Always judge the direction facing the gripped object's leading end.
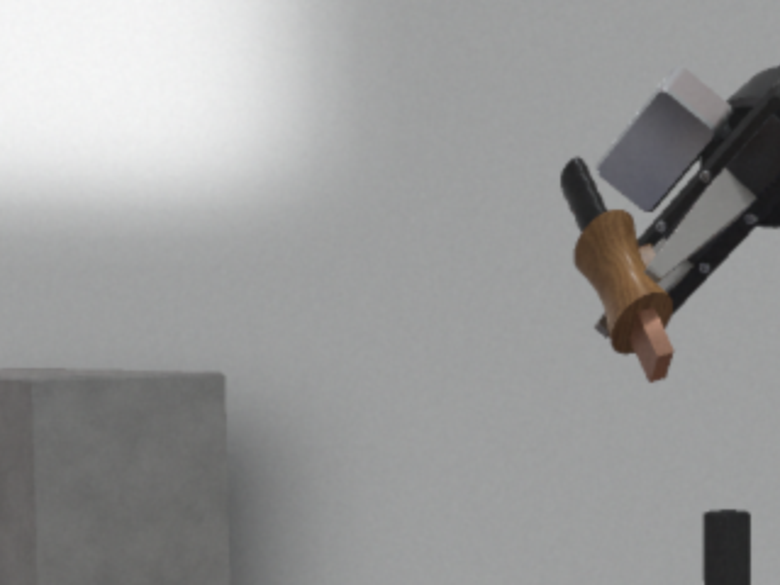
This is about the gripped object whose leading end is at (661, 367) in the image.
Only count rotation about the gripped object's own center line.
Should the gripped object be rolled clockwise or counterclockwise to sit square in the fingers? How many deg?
27° clockwise
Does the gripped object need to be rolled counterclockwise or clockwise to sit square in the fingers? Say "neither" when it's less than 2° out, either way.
Clockwise
